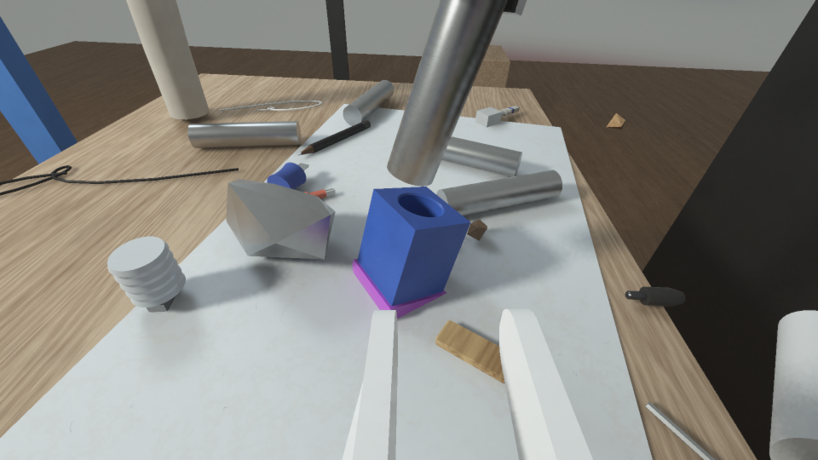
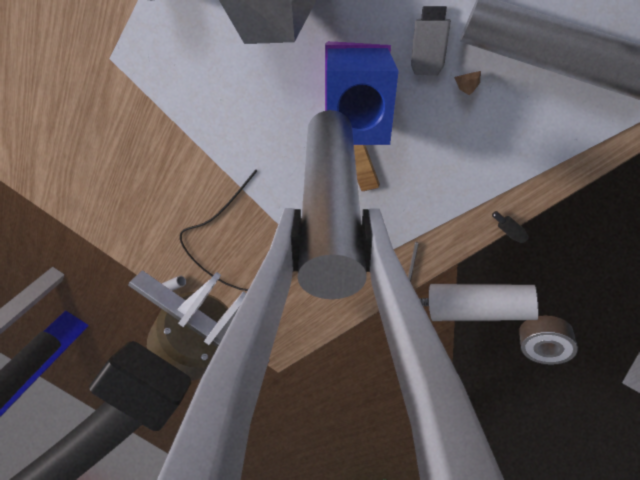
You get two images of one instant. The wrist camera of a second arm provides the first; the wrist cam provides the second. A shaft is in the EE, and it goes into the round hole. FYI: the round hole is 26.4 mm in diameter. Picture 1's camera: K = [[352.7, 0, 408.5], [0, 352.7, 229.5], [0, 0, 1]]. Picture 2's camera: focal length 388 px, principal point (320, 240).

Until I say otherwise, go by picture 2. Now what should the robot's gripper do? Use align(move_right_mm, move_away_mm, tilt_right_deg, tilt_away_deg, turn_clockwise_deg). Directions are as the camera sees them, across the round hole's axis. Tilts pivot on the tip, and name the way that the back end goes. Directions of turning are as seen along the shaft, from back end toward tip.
align(18.7, -2.9, 0, -6, 0)
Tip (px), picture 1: (410, 172)
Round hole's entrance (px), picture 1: (421, 204)
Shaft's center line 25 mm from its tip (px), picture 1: (427, 127)
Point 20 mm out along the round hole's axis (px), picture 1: (430, 173)
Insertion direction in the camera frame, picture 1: [-0.25, 0.83, 0.49]
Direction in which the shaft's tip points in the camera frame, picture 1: [-0.32, 0.78, 0.55]
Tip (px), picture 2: (329, 131)
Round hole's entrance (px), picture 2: (361, 108)
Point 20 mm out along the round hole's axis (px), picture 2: (363, 121)
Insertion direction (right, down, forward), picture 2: [0.03, -0.62, 0.78]
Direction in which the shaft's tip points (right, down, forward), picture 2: [0.01, -0.70, 0.72]
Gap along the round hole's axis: 22.6 mm
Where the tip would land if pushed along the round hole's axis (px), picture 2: (330, 116)
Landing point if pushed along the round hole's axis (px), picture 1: (399, 211)
